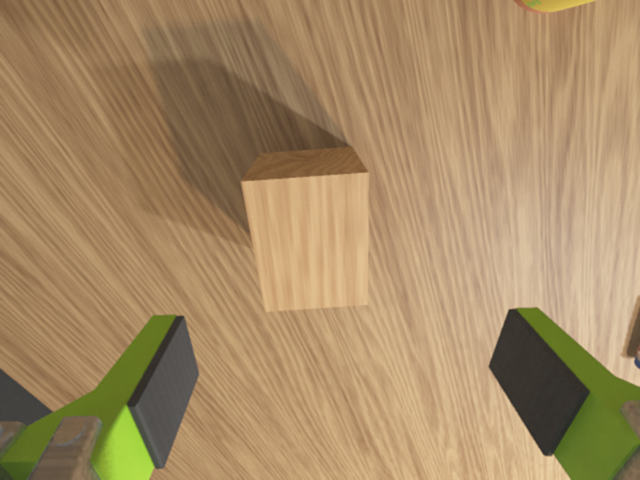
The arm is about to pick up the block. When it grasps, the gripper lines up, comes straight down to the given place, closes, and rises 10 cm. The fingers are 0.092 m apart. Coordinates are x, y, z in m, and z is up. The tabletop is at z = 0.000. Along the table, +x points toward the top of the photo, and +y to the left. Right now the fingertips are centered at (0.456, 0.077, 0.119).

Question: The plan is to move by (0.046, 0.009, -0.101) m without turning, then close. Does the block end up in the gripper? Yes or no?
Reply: No

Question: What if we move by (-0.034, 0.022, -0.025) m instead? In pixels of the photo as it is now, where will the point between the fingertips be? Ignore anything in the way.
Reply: (284, 356)

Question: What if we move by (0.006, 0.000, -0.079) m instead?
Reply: (331, 219)
